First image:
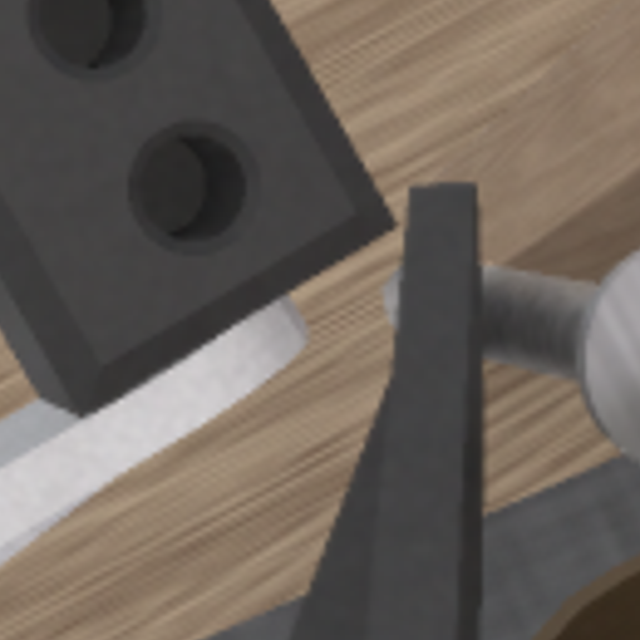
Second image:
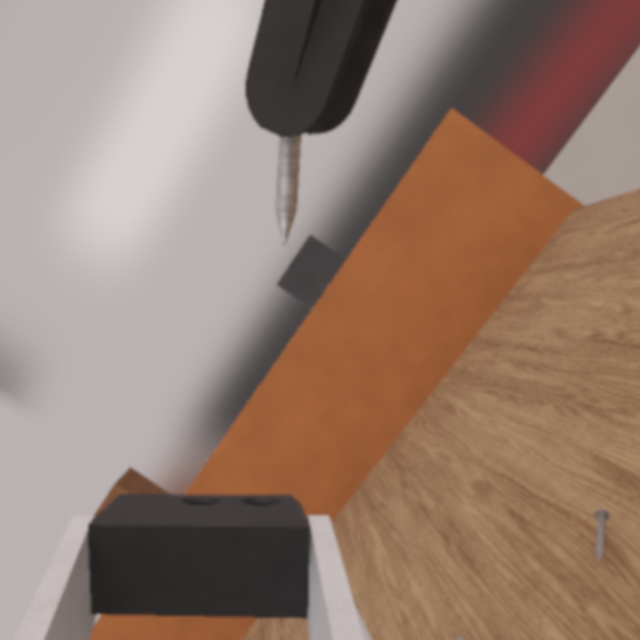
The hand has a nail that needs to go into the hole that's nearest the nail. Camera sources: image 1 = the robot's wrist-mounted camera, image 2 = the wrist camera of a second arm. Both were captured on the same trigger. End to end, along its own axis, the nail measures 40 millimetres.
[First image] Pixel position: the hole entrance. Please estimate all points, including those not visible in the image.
(195,188)
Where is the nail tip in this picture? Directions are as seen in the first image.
(388,290)
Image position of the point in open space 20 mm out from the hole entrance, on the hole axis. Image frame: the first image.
(263,193)
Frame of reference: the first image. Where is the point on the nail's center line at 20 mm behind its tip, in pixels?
(524,319)
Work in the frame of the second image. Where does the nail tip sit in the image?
(284,244)
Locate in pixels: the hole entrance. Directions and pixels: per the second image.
(261,501)
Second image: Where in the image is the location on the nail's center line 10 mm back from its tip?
(287,187)
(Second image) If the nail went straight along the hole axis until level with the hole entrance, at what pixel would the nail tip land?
(280,503)
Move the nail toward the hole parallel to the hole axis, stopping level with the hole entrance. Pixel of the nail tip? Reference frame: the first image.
(198,258)
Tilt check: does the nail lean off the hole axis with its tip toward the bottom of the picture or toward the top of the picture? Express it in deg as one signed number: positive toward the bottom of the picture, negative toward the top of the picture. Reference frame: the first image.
-1
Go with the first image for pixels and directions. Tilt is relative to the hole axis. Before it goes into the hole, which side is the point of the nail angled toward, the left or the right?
It's angled toward the left.
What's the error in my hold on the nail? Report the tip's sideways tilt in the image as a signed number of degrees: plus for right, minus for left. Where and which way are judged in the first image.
-3°
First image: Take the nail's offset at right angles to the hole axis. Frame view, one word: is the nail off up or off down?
down
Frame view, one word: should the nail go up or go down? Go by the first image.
up
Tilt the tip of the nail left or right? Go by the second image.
Right
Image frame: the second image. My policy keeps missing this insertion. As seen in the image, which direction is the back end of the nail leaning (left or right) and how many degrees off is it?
Right, 3 degrees
